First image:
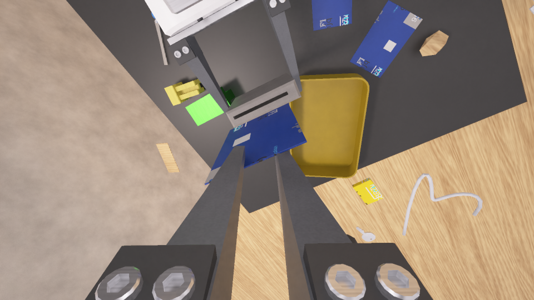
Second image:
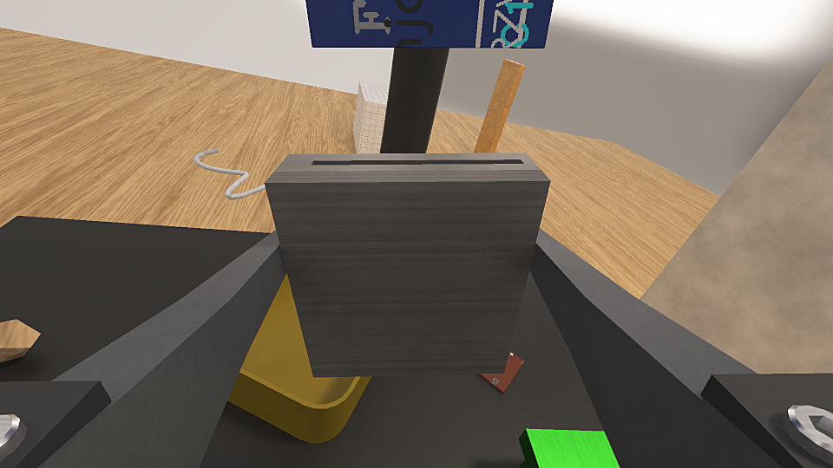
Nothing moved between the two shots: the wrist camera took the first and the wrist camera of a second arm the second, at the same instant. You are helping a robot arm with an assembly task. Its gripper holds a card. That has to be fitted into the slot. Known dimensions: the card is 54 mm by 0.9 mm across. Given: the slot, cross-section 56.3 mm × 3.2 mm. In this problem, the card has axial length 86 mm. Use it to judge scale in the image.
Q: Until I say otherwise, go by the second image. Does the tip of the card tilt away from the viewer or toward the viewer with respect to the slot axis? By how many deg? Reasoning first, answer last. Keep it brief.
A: If it were straight, the card would be seen about 86° from end-on
It's seen about 86° from end-on
Its tail end leans 86 - 86 = 0°
Answer: 0°
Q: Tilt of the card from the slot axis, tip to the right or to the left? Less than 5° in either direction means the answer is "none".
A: none
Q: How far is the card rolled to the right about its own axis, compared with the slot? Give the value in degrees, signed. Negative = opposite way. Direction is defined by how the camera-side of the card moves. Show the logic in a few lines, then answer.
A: Across its tip, its midline runs from (318, 47) to (538, 48)
Matched to the slot, that would run from (318, 47) to (538, 48)
So it's rolled about 0°
Answer: 0
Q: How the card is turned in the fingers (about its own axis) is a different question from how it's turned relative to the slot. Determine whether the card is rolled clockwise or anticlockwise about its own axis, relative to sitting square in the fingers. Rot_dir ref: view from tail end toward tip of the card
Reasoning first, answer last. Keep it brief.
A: Across its tip, its midline runs from (318, 47) to (538, 48)
Square in the fingers, that would run from (337, 44) to (544, 52)
So it's rolled about 26° anticlockwise
Answer: anticlockwise
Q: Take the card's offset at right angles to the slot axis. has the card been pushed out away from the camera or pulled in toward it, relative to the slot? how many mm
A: pushed out away from the camera, 3.3 mm
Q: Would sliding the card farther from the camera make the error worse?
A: Yes
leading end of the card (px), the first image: (258, 117)
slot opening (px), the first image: (260, 105)
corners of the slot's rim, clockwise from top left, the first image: (233, 116), (287, 91), (288, 94), (234, 119)
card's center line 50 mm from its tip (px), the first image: (256, 137)
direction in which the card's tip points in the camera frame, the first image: [0.00, -0.40, 0.92]
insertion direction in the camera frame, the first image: [0.00, -0.41, 0.91]
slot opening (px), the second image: (418, 162)
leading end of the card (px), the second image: (429, 47)
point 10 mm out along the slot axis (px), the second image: (418, 124)
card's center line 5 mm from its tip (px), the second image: (430, 22)
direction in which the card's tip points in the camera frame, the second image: [-0.01, 0.84, 0.55]
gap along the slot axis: 26.6 mm
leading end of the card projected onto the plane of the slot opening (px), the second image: (426, 158)
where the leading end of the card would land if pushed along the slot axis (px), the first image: (259, 109)
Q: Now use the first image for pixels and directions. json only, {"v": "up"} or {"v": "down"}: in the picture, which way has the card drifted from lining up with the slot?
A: {"v": "down"}
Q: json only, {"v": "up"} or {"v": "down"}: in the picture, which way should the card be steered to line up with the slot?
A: {"v": "up"}
